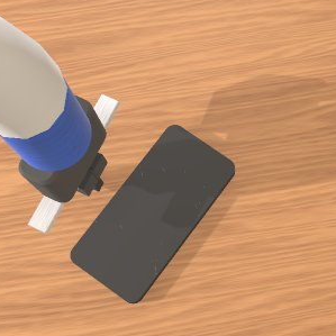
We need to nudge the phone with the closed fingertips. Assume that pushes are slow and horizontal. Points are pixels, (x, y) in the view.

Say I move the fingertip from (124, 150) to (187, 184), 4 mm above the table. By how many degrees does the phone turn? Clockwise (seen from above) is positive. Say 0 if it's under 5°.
33
